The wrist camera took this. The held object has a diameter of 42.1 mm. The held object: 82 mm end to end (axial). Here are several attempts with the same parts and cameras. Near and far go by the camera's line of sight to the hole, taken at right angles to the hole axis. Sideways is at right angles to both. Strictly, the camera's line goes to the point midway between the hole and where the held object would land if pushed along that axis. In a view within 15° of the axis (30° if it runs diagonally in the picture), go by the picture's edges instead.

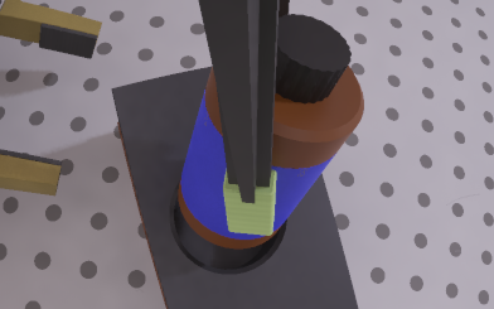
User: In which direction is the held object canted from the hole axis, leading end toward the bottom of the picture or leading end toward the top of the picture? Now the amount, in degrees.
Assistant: down, 20°
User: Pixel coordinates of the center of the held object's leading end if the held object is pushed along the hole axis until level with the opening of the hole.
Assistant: (228, 204)
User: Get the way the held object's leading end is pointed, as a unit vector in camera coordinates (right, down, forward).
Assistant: [-0.29, 0.34, 0.90]

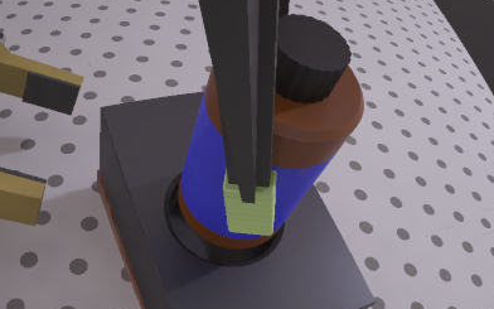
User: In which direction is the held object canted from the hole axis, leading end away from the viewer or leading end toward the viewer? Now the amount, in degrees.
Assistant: away, 4°
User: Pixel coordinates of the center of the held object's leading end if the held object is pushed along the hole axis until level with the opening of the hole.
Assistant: (229, 206)
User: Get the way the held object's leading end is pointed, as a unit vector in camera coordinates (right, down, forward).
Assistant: [-0.29, 0.34, 0.90]

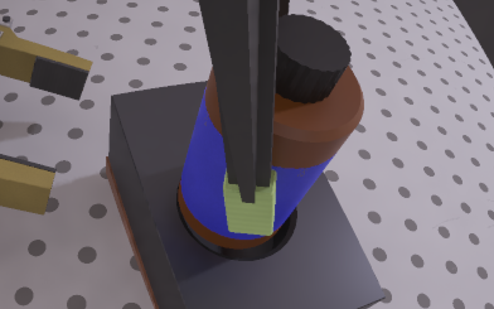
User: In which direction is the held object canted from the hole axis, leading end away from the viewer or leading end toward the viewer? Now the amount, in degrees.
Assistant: away, 1°
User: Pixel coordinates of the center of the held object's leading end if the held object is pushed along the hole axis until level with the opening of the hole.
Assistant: (231, 201)
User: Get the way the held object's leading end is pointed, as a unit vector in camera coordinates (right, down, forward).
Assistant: [-0.29, 0.34, 0.90]
